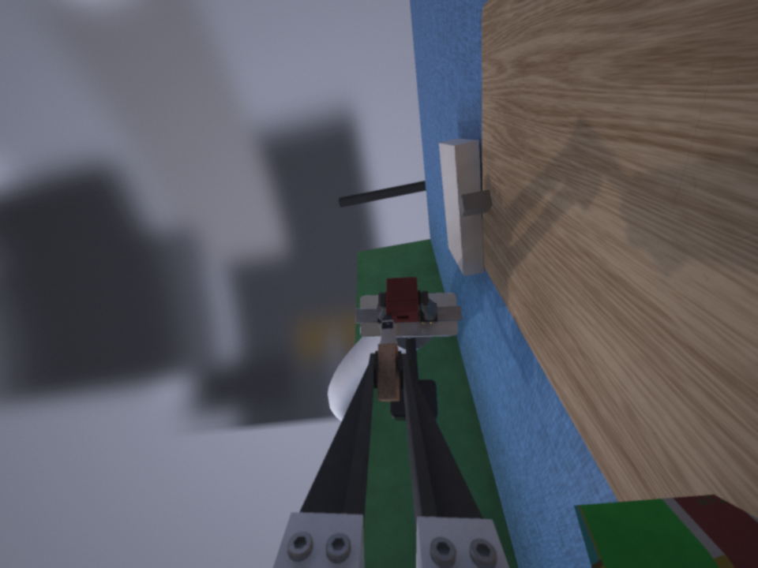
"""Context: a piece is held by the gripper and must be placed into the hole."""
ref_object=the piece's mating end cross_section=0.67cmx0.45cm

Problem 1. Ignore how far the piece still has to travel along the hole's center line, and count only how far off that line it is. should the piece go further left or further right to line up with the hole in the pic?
further right
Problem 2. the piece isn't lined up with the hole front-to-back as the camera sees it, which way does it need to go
back, away from the camera
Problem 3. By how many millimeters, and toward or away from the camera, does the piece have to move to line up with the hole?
3 mm away from the camera.
